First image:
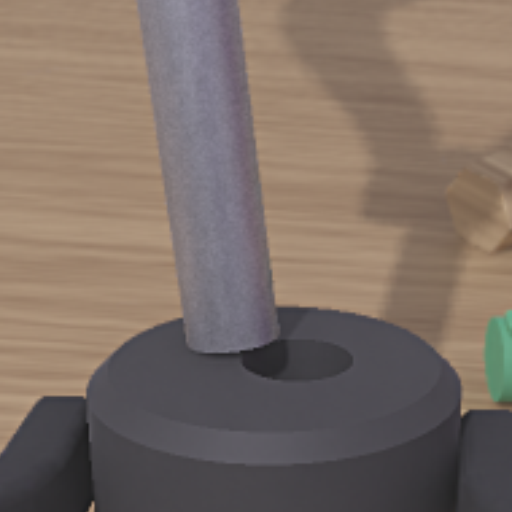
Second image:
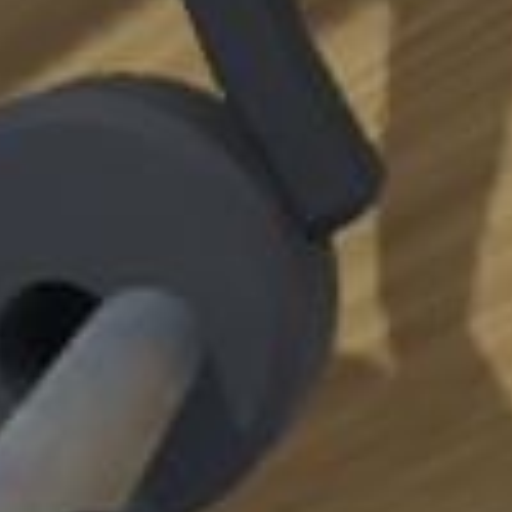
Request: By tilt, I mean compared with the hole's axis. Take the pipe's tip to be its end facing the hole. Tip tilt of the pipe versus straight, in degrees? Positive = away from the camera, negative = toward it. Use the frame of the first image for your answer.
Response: -5°

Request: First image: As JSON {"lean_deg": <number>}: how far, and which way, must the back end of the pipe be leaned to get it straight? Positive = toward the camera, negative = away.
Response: {"lean_deg": 5}

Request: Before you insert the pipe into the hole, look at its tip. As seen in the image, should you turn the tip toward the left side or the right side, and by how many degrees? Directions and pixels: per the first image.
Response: The left side, 6 degrees

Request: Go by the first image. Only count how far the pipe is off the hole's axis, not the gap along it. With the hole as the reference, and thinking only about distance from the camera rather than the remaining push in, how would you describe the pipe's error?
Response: Further from the camera than the target

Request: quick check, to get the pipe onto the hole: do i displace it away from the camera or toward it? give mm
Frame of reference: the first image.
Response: toward the camera, 5 mm

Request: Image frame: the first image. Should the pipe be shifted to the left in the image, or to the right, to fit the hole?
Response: It should be shifted to the right.
